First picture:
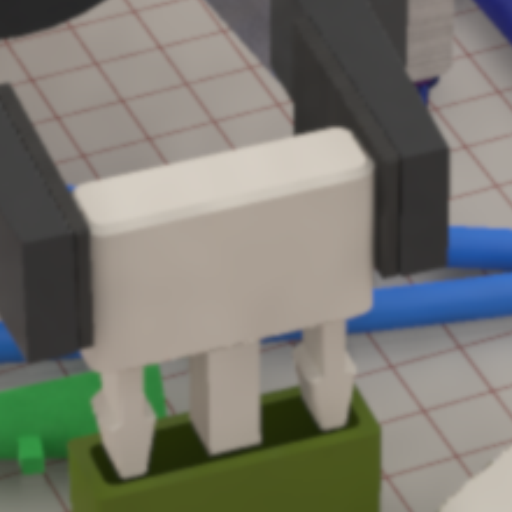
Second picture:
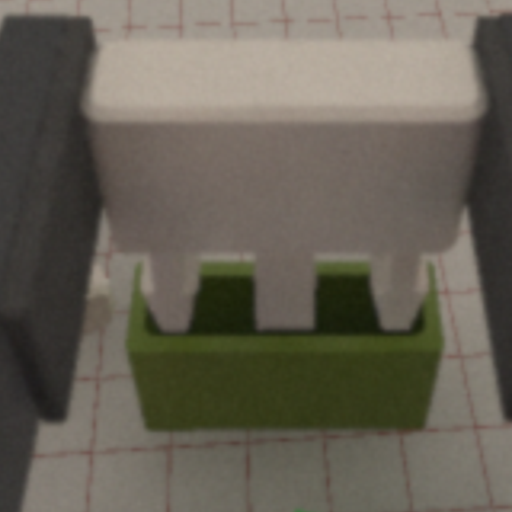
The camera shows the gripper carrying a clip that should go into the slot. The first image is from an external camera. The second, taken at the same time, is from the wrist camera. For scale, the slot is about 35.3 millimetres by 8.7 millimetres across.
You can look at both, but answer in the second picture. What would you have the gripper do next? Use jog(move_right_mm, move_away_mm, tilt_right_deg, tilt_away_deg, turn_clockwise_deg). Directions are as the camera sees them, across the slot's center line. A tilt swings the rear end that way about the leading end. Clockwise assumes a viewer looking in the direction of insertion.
jog(0.0, 0.0, 0, 0, 0)
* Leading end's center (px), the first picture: [225, 433]
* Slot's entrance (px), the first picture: [225, 436]
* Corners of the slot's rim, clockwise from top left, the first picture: [85, 446], [339, 385], [363, 425], [107, 487]
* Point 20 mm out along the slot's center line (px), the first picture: [223, 316]
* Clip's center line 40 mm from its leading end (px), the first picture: [221, 187]
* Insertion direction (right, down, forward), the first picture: [0.02, 0.80, 0.60]
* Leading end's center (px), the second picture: [284, 302]
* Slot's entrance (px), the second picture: [284, 304]
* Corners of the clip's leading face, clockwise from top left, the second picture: [165, 275], [403, 274], [409, 330], [160, 331]
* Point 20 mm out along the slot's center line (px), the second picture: [284, 210]
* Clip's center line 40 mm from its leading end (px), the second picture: [284, 85]
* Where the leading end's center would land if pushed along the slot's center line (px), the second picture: [284, 304]
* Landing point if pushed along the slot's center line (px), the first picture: [225, 436]
